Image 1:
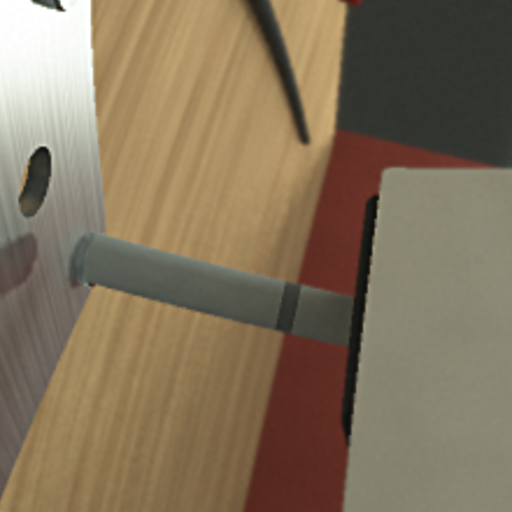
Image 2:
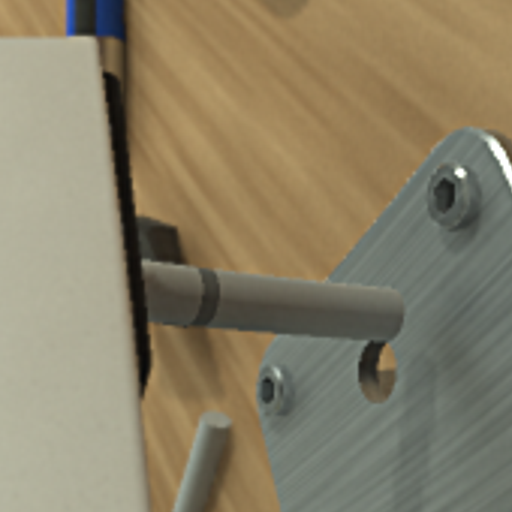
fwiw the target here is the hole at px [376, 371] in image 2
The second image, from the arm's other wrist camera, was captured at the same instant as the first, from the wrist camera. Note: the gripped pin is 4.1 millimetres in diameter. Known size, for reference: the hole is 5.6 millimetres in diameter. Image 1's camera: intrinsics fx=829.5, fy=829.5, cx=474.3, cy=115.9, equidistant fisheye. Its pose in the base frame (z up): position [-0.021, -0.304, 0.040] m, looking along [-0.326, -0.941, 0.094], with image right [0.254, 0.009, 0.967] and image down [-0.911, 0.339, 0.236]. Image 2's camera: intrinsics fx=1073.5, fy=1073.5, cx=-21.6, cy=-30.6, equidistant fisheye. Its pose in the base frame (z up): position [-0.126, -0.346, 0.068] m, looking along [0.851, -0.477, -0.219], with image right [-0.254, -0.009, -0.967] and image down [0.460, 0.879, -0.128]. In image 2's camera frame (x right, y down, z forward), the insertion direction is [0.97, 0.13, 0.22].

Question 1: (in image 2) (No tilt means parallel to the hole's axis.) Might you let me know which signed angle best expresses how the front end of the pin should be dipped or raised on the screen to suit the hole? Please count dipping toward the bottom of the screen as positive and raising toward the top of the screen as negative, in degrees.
-4.6°
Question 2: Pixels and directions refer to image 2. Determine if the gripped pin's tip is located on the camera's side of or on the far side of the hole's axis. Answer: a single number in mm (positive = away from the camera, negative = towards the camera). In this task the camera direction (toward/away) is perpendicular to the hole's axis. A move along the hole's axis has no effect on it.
-6.8
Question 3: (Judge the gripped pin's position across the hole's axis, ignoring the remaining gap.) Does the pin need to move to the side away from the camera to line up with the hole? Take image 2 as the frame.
Yes
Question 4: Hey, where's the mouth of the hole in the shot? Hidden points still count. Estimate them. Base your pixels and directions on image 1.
(35,182)
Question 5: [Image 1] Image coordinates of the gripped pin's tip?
(93,257)
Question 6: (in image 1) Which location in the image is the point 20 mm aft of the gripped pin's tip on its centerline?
(330,317)
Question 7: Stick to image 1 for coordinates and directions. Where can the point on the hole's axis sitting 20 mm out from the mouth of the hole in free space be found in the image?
(289,251)
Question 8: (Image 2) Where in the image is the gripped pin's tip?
(388,315)
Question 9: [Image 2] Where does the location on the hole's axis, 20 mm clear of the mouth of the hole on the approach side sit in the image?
(156,377)
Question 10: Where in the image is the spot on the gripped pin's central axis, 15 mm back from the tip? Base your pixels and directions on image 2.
(216,299)
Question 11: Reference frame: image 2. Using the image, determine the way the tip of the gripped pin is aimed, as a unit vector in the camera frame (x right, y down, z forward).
[0.95, 0.21, 0.21]
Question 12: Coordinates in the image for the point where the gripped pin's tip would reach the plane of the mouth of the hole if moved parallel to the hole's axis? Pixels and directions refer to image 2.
(427,313)
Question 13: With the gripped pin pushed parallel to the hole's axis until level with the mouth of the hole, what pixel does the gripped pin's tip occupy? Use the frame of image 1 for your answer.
(52,245)
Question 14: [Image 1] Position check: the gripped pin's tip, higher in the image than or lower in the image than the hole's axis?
lower
